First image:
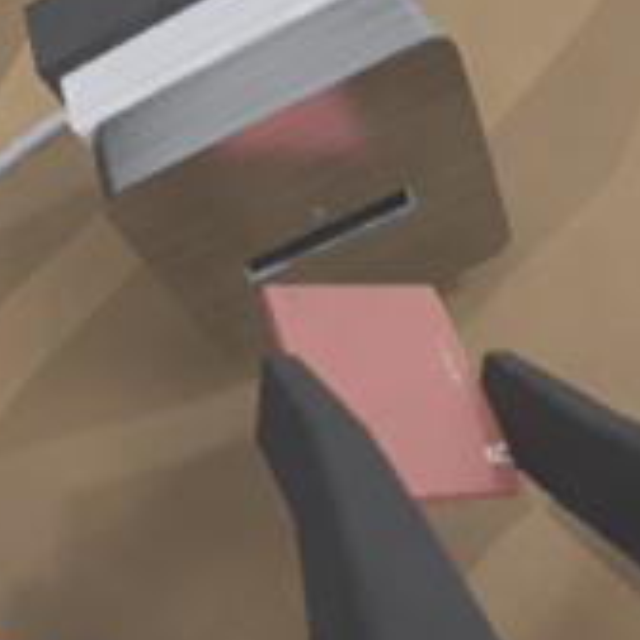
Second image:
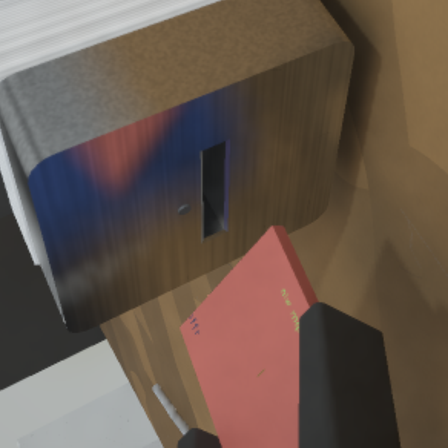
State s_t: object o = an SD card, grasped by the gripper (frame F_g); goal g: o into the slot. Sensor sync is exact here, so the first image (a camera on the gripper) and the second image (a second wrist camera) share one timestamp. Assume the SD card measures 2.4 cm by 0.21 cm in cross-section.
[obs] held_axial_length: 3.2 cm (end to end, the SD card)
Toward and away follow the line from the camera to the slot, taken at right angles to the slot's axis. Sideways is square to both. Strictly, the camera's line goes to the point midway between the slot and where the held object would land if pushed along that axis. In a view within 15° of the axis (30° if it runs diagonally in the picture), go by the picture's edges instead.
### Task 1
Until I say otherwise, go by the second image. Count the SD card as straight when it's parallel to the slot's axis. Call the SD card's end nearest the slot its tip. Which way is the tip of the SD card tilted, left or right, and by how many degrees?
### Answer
Right, 6 degrees
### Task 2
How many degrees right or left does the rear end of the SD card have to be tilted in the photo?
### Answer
6° right.
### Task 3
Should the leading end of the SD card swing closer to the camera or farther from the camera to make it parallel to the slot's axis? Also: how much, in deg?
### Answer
closer, 3 degrees
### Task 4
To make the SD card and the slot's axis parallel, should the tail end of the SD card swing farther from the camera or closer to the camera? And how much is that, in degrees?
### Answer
farther, 3 degrees
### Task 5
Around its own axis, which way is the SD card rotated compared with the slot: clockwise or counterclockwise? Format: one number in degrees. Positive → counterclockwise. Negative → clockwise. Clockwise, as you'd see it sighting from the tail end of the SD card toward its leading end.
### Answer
-35
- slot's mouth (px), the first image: (328, 235)
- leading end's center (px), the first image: (349, 290)
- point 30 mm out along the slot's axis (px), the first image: (395, 415)
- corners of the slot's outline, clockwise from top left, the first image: (243, 264), (406, 190), (412, 205), (253, 278)
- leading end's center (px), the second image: (229, 277)
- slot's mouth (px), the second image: (215, 194)
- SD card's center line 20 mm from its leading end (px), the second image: (283, 409)
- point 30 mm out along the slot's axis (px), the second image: (313, 368)
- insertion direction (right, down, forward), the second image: [-0.51, -0.67, 0.54]
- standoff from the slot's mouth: 13 mm
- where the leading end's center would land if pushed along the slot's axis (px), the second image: (190, 205)
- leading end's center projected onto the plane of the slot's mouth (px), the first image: (320, 218)
